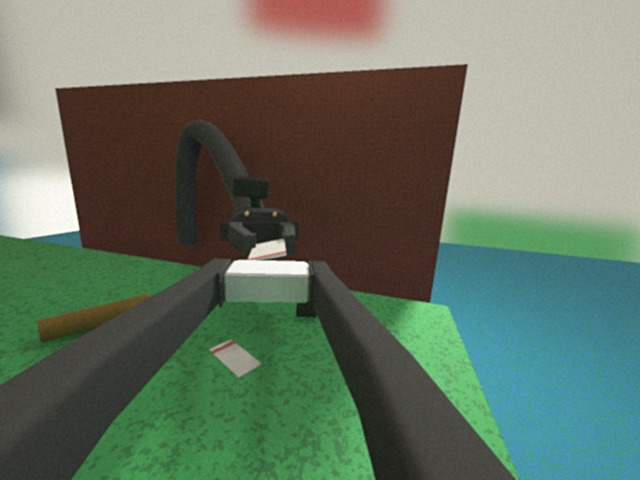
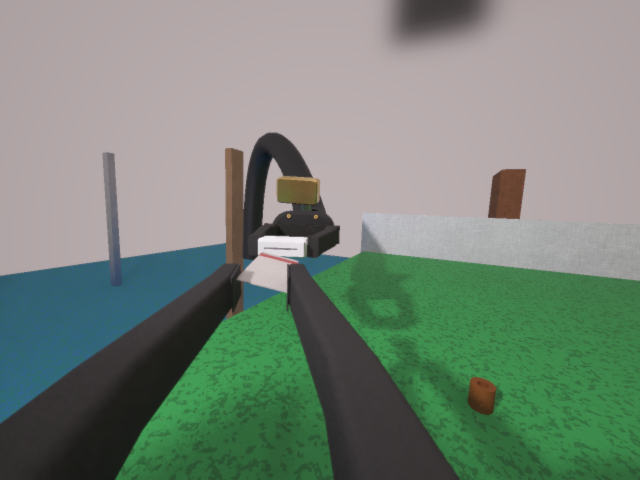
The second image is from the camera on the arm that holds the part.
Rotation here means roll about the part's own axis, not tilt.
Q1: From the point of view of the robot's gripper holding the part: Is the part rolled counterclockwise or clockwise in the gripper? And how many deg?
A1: Clockwise, 13°
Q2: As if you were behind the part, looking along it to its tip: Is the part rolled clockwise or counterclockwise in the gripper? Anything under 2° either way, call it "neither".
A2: Clockwise
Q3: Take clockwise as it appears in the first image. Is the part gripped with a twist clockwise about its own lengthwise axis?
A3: No
